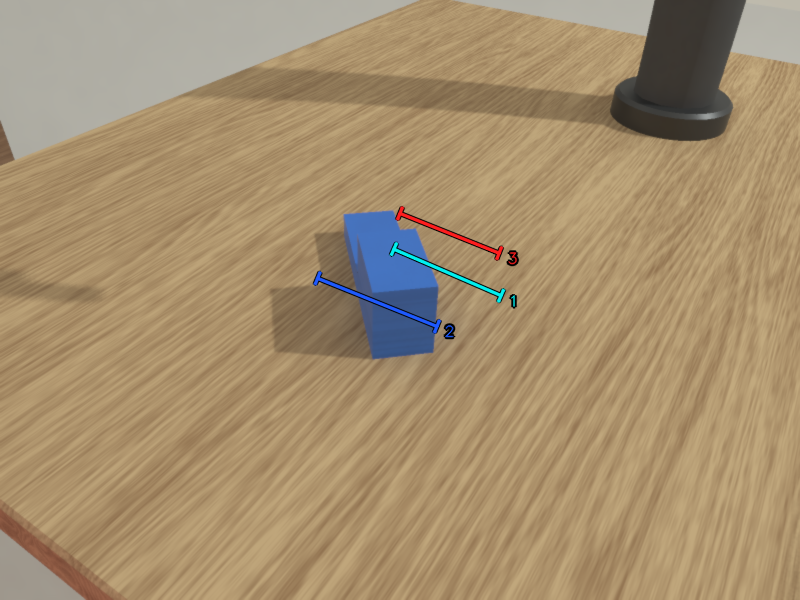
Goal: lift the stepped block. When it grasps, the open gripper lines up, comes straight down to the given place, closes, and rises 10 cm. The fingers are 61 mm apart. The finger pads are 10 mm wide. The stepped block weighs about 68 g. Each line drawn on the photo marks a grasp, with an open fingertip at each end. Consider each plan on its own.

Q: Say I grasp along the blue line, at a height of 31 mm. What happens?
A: It slips out as the fingers close.

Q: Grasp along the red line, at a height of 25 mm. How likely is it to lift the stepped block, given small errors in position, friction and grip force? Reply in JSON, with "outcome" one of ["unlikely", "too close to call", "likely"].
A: {"outcome": "unlikely"}
